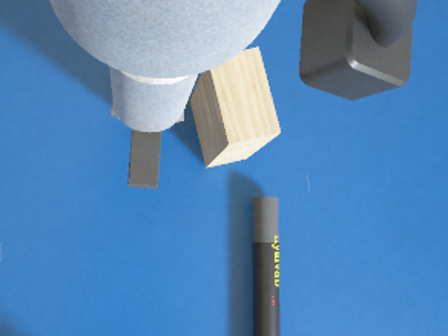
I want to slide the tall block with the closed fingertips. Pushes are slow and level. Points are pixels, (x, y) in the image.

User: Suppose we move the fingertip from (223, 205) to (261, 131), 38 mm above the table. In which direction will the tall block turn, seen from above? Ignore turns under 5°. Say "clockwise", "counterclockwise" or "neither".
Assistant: counterclockwise
